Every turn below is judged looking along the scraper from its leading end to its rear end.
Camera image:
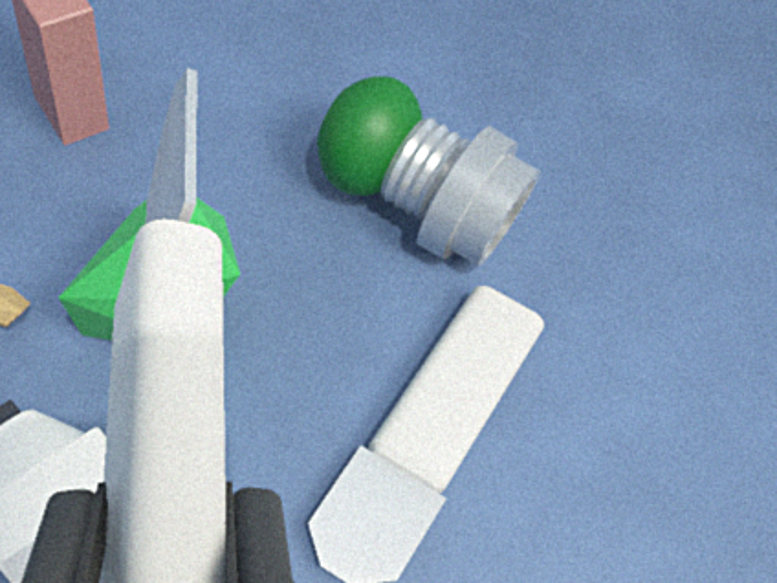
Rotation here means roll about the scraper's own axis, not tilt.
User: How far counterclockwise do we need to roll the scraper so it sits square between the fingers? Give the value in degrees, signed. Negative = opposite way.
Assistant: -16
